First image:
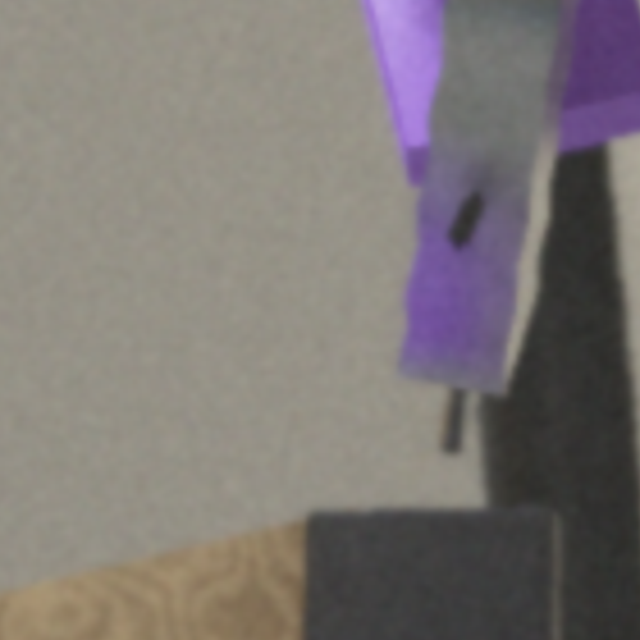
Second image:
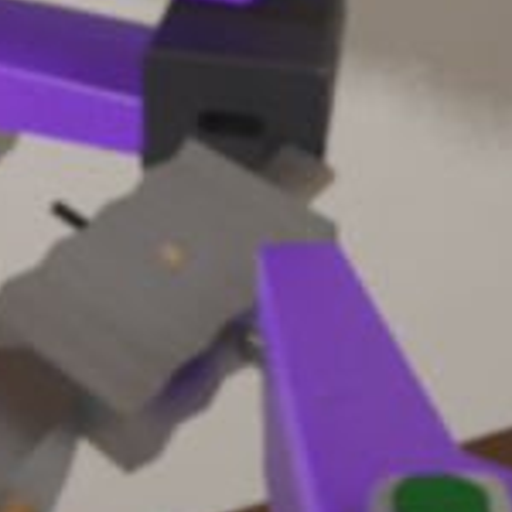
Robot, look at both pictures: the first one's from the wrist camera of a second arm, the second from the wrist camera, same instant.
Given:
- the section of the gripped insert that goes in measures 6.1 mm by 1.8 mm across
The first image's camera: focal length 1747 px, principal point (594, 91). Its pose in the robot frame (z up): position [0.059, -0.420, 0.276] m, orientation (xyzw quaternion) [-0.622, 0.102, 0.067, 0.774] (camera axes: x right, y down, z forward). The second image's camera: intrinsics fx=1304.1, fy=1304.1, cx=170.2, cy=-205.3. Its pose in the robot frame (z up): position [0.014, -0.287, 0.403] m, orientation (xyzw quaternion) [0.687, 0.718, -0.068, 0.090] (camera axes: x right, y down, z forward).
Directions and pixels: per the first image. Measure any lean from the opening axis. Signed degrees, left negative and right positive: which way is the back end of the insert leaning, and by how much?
+7°
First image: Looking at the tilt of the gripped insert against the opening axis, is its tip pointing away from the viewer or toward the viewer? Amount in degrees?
Away, 32°
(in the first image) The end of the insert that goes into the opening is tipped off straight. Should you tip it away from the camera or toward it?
toward
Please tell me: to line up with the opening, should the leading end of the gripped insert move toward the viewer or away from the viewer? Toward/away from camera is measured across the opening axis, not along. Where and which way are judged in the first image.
Toward
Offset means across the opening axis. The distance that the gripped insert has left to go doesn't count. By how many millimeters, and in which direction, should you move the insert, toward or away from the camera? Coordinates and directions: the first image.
8.3 mm toward the camera
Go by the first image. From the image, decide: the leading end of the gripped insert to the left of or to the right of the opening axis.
Right
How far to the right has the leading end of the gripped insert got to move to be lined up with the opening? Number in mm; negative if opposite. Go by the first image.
-0.8
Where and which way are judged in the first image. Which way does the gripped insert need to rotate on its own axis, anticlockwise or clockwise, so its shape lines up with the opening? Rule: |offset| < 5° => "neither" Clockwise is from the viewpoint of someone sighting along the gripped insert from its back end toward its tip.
neither
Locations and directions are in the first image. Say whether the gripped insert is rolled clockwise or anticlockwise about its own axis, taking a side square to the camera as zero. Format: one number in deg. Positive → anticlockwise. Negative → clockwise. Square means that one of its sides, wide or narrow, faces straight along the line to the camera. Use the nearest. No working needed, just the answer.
-6
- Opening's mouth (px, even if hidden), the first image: (442, 511)
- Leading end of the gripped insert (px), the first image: (455, 434)
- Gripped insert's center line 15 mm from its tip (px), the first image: (485, 228)
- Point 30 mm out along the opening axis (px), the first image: (445, 45)
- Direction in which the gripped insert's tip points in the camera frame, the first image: [-0.15, 0.95, 0.29]
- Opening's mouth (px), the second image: (231, 124)
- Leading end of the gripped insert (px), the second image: (311, 162)
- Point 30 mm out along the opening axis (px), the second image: (175, 315)
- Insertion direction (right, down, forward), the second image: [0.19, -0.25, 0.95]
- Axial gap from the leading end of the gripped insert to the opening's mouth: 5.2 mm
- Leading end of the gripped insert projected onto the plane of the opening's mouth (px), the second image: (315, 135)
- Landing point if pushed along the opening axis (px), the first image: (455, 514)
